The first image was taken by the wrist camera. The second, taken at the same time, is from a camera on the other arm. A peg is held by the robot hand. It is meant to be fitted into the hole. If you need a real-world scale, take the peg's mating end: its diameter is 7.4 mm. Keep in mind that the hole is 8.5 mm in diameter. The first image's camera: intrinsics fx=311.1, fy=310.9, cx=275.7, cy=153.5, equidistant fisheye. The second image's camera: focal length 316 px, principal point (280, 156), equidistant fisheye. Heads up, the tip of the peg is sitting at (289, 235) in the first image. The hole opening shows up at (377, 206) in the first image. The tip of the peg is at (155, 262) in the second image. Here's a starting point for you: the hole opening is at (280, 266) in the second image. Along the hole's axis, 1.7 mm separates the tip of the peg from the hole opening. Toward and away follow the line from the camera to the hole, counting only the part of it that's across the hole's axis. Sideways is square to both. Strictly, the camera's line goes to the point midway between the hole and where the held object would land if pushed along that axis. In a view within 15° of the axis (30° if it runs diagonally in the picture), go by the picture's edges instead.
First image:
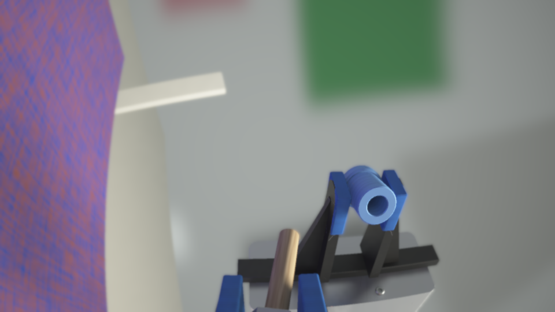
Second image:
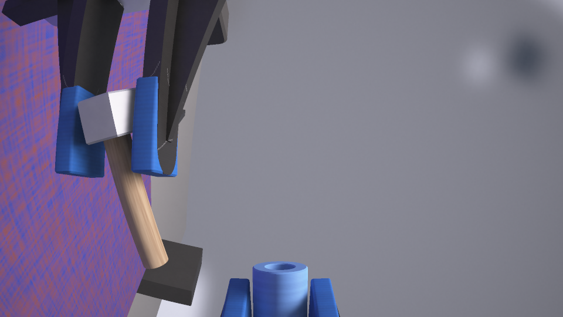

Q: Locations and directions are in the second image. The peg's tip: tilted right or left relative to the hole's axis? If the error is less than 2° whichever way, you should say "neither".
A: Right
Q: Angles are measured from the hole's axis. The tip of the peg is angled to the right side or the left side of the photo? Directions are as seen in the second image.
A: It is angled to the right side.
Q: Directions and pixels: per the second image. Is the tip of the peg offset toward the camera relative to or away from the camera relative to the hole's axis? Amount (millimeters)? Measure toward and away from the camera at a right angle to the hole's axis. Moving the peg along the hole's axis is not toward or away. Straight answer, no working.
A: 2.7 mm toward
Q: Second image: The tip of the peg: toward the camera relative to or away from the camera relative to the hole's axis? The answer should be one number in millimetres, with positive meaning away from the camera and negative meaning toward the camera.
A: -2.7
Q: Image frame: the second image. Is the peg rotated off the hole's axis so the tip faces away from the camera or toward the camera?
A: Away
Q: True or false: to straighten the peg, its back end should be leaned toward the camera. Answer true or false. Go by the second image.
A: false
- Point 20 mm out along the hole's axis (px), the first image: (398, 230)
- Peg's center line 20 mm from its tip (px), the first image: (281, 279)
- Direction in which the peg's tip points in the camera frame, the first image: [0.15, -0.53, 0.83]
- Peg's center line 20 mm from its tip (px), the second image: (132, 193)
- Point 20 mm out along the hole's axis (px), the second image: (280, 198)
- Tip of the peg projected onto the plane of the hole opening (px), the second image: (156, 268)
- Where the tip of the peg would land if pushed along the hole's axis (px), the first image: (288, 233)
